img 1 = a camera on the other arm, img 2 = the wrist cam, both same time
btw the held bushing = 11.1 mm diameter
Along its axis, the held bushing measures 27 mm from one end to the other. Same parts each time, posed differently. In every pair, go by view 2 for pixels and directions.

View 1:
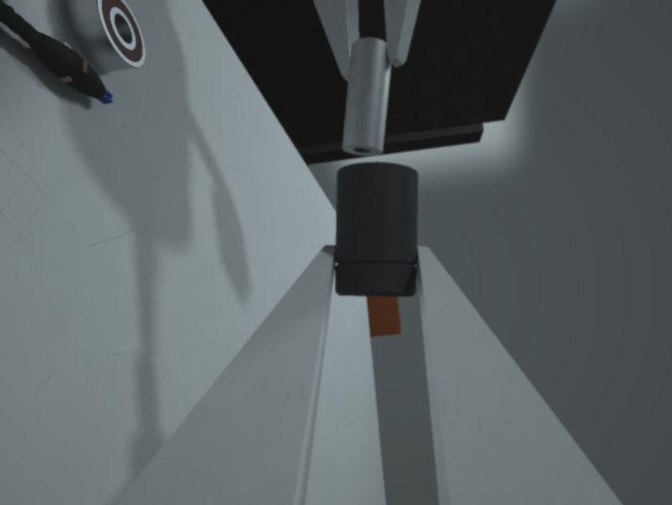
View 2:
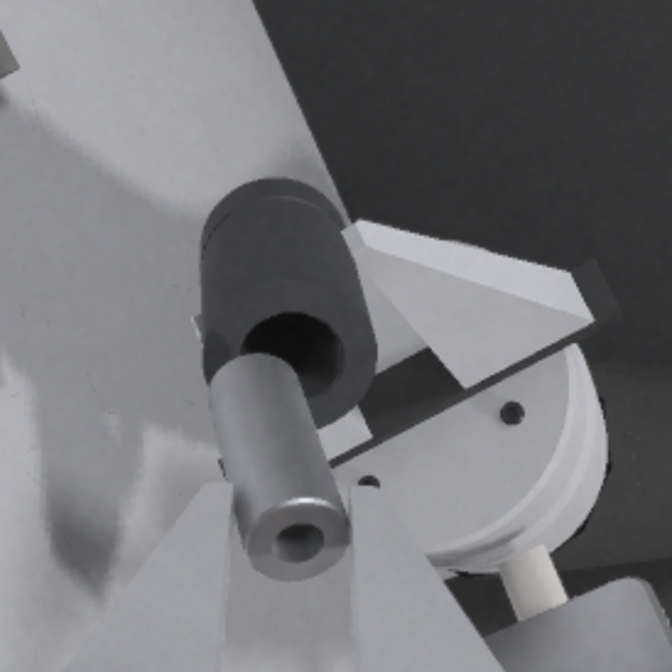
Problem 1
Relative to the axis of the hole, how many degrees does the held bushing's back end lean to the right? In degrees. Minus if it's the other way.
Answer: 7

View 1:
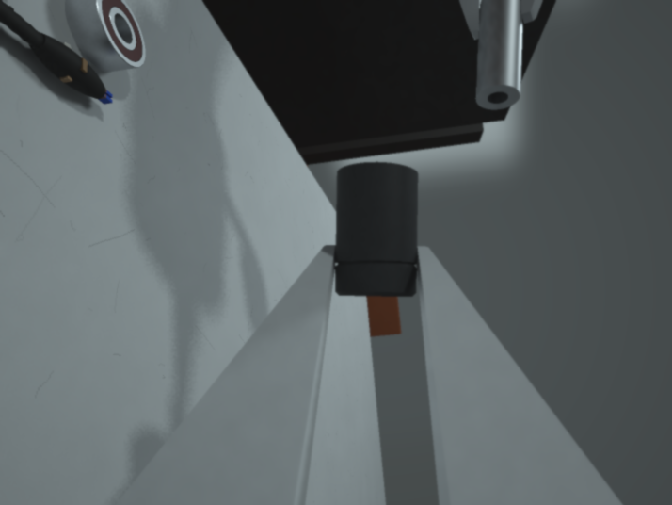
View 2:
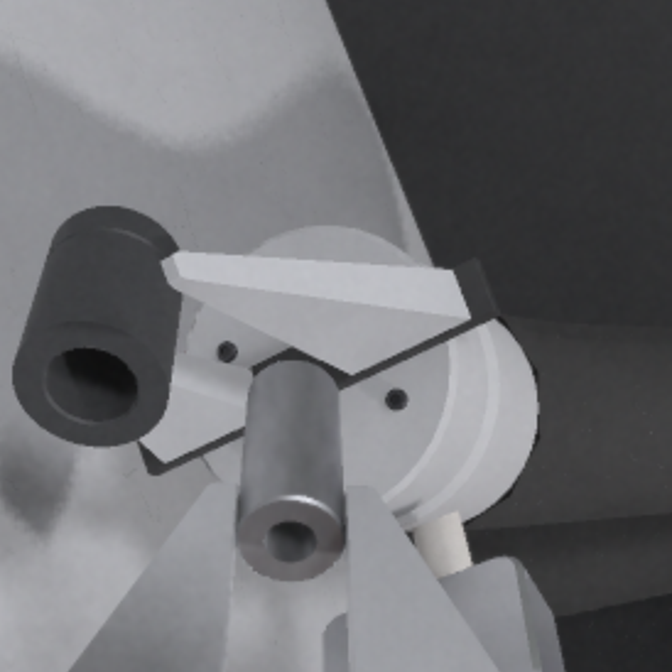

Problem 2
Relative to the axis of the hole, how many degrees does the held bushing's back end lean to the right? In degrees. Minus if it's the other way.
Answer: -2

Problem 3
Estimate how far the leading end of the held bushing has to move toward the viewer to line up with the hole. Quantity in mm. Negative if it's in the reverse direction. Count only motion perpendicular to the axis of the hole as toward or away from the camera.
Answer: -17
